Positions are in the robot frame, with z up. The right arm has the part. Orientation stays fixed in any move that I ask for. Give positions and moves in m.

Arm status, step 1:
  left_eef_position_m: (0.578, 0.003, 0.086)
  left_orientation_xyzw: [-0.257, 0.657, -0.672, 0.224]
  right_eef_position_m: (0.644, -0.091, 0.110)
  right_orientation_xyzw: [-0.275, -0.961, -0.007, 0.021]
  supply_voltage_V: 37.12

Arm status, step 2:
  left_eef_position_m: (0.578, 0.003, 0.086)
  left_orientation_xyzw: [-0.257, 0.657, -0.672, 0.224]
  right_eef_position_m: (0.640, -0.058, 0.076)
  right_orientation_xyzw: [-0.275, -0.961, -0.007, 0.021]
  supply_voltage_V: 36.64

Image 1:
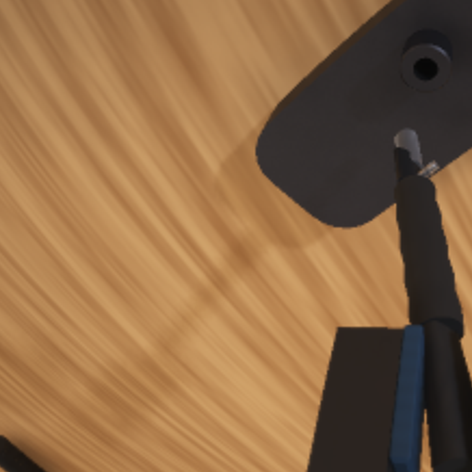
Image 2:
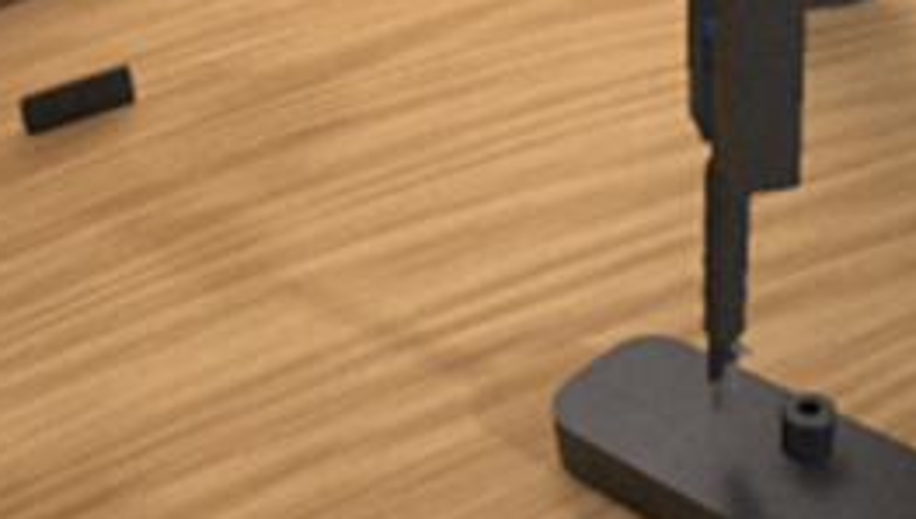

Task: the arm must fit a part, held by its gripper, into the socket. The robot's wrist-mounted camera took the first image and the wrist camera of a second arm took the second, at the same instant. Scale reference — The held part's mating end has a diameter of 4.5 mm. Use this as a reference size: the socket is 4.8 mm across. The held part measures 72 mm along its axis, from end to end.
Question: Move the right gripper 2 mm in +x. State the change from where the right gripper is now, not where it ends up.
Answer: (0.002, 0.000, 0.000)
